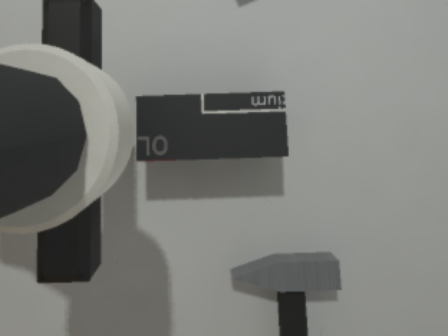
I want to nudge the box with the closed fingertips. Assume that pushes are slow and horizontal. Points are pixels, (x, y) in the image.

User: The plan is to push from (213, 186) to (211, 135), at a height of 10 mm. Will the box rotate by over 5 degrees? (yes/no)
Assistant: no

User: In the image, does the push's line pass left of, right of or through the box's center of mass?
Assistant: Through it

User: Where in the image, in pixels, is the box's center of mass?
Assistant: (210, 125)
